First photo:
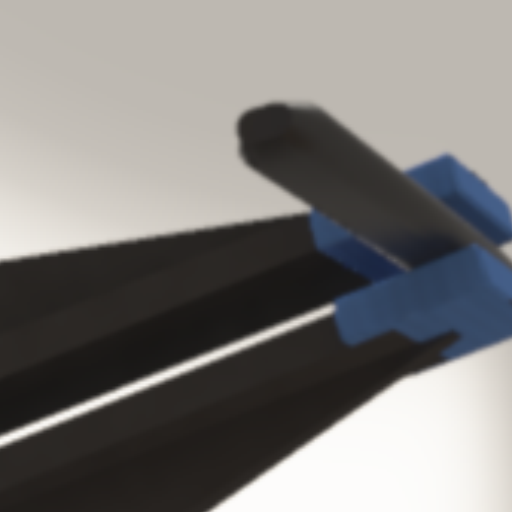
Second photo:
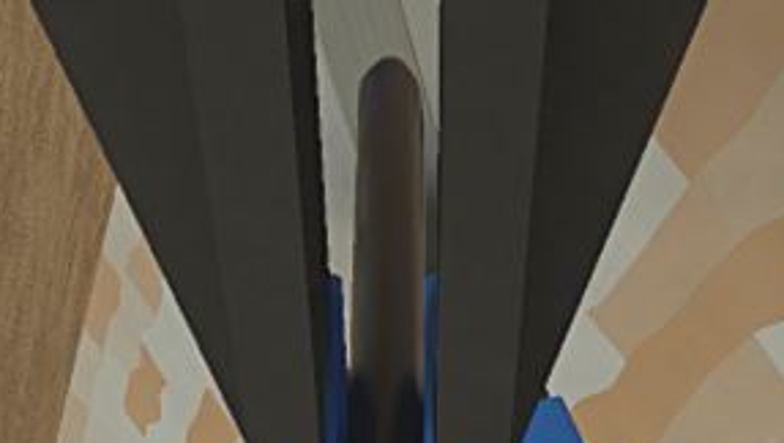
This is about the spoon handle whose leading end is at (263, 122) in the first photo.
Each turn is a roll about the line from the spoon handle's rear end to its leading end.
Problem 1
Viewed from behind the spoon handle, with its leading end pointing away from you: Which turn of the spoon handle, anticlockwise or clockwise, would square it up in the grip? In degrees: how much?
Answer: 7 deg clockwise
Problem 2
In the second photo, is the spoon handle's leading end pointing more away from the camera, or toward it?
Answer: Away
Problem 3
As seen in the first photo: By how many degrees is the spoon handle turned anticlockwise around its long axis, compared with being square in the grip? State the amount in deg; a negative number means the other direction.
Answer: -7
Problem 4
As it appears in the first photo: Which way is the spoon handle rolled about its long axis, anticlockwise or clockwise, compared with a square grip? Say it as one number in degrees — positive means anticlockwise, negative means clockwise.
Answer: -7
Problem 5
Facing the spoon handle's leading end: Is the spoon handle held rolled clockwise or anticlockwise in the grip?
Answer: Clockwise
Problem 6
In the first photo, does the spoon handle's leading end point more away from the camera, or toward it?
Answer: Toward
